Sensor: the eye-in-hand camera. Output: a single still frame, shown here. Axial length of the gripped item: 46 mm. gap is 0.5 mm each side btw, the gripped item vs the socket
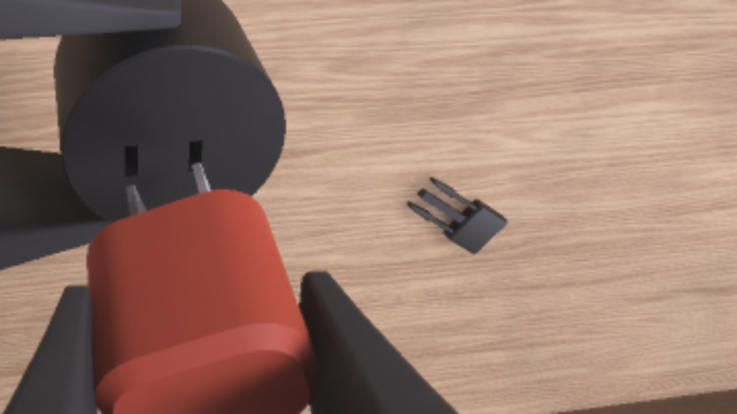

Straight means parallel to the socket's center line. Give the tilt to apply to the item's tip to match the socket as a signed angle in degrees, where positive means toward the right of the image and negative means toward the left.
-2°

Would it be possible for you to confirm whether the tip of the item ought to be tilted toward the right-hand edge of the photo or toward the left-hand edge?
It ought to be tilted toward the left-hand edge.

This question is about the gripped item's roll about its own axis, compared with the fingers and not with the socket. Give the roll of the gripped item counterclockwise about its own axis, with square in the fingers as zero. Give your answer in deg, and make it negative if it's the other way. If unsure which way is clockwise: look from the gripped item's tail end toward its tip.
17

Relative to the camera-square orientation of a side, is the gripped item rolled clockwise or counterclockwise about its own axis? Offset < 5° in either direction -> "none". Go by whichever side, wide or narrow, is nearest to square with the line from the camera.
counterclockwise
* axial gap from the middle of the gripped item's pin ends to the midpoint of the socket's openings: 8.7 mm

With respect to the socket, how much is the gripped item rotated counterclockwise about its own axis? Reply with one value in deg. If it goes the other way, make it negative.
19

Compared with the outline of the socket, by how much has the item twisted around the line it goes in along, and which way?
Anticlockwise, 19°.
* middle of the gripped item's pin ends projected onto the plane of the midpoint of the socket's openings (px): [160, 157]
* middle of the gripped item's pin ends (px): [167, 185]
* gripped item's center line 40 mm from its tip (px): [205, 367]

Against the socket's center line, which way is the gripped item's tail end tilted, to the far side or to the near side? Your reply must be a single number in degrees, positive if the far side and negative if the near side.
1
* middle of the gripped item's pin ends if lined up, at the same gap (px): [171, 186]

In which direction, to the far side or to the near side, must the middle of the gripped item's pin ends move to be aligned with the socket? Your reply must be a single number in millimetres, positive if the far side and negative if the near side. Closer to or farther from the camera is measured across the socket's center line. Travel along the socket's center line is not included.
0.5
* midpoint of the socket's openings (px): [163, 158]
